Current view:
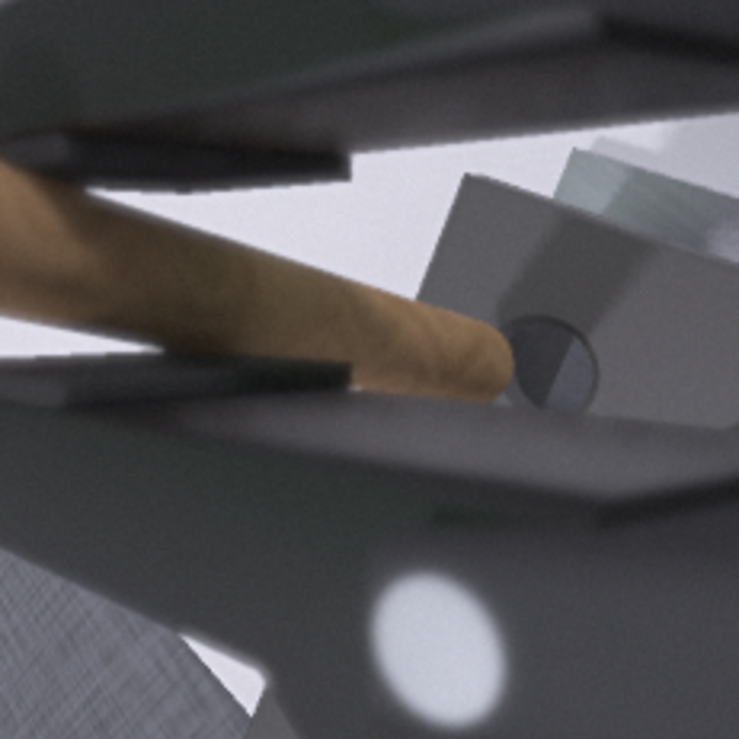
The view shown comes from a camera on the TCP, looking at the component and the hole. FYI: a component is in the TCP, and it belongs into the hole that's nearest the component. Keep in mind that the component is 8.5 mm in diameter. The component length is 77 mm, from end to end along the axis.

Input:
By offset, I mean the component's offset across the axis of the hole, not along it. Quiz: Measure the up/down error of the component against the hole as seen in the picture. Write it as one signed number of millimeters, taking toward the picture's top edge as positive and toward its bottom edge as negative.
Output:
+1.2 mm

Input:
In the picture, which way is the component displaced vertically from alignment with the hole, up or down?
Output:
Up

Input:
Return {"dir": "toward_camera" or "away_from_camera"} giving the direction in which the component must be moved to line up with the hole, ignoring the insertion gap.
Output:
{"dir": "toward_camera"}

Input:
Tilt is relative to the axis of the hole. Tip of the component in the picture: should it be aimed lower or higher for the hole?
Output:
higher

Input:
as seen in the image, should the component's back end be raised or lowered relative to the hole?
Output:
it should be lowered.

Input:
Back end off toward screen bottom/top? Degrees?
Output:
Toward screen top, 8°

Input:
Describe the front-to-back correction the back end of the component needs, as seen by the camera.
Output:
Leaning away from the camera
